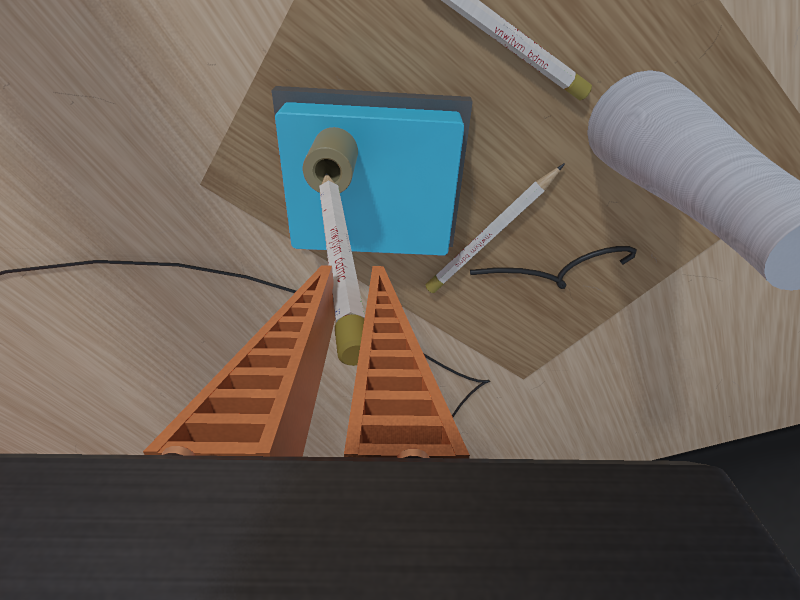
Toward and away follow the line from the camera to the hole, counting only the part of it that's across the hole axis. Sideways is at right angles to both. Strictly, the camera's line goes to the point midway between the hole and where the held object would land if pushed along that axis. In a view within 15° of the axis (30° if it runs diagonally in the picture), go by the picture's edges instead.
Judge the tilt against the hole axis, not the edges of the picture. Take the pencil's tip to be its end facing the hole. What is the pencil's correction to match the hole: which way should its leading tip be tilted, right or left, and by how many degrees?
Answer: Right, 11 degrees
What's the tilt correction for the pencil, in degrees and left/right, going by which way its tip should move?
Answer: 11° right
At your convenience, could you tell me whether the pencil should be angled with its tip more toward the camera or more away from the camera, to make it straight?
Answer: Toward
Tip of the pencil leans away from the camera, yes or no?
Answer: Yes
